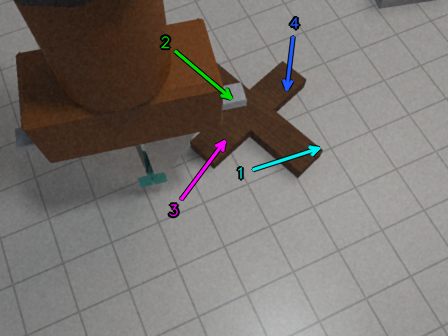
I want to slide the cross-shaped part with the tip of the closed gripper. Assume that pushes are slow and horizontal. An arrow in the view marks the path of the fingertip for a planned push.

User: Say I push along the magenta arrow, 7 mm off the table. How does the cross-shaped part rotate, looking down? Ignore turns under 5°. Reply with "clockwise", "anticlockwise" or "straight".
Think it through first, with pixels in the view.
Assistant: The push goes from (181, 198) to (224, 141).
In the view, it goes mostly up.
The center of mass is at (249, 113).
The push's line passes through the center of mass.
Pushing up, through the center of mass, slides it with almost no turn.
Answer: straight
